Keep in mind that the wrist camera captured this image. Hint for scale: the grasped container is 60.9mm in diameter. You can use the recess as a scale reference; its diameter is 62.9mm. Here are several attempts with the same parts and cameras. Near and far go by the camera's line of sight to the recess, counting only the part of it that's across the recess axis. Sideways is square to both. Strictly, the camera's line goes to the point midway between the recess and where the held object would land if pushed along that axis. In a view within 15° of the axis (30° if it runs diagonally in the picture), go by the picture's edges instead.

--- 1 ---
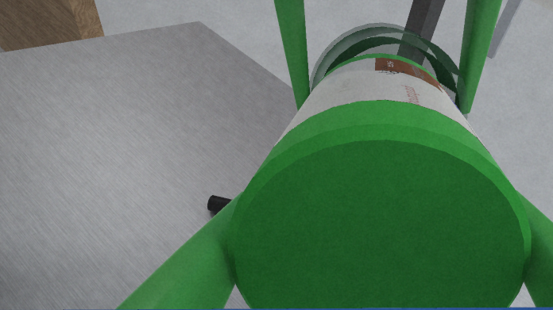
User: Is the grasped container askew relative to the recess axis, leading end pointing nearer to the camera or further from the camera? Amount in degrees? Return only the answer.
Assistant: further, 5 degrees
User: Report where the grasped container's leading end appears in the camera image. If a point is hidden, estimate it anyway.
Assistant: (378, 133)
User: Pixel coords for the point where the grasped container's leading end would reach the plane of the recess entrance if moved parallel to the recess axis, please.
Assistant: (372, 121)
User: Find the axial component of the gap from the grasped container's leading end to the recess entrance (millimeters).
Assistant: 15.6 mm

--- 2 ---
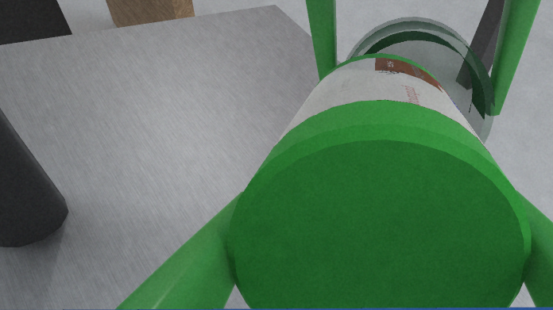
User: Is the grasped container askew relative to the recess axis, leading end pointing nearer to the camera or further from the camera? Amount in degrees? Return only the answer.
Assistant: further, 2 degrees
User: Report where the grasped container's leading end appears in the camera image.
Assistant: (378, 133)
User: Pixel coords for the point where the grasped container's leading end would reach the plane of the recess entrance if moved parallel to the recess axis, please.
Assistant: (379, 119)
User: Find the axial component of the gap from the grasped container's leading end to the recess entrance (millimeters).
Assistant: 16.5 mm
